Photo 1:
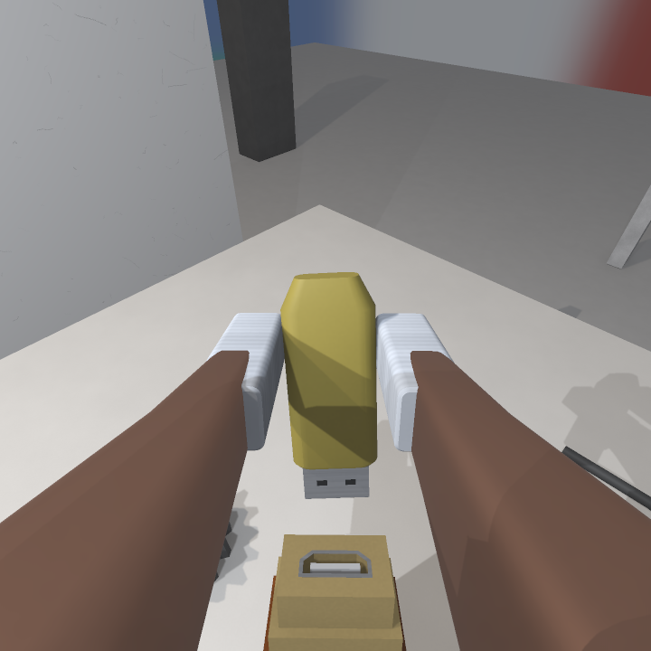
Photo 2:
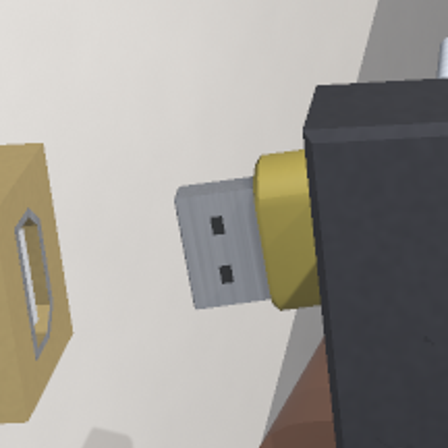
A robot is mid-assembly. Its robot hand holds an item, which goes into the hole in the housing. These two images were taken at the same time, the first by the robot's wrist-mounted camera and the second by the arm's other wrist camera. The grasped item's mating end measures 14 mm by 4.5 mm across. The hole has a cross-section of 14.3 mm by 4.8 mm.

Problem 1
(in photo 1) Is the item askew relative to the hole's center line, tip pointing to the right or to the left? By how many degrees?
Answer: right, 3°

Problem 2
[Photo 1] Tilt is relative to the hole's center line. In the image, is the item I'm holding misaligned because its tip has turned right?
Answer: Yes

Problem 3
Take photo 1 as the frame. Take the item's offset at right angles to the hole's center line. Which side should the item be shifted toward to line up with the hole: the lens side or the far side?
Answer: the lens side

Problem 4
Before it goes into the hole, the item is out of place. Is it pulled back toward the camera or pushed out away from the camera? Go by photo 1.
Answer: Pushed out

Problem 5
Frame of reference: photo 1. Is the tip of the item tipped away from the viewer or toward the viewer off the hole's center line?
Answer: toward

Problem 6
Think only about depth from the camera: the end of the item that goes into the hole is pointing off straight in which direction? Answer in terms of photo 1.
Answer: Toward the camera
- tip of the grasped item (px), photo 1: (337, 491)
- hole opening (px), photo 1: (335, 563)
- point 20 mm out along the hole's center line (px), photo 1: (336, 494)
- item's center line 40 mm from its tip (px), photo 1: (328, 320)
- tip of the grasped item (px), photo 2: (187, 244)
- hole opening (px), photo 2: (35, 278)
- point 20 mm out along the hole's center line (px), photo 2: (218, 268)
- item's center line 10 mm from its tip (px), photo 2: (275, 232)
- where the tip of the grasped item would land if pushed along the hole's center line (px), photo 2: (53, 251)
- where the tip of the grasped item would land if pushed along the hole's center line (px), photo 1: (336, 541)

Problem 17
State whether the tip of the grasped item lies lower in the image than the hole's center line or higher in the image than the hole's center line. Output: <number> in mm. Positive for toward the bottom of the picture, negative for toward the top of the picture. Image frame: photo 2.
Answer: -2.7

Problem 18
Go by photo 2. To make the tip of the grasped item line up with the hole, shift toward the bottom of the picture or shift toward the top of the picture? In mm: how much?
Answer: down, 2.7 mm
